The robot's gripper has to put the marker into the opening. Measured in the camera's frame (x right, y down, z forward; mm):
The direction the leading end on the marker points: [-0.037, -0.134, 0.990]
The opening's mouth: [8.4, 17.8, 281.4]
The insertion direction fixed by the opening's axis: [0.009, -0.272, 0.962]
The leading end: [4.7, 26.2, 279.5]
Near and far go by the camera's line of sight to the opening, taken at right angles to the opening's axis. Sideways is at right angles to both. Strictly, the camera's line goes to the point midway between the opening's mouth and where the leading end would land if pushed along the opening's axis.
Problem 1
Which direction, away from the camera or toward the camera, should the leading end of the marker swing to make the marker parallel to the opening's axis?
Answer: toward
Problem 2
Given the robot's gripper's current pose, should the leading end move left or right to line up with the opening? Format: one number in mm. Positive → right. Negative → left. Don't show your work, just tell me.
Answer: +4.0
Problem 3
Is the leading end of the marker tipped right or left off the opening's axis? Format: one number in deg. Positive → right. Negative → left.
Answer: -3
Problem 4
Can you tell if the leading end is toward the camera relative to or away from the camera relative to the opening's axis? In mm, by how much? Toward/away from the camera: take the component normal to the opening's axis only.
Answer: away, 7.3 mm
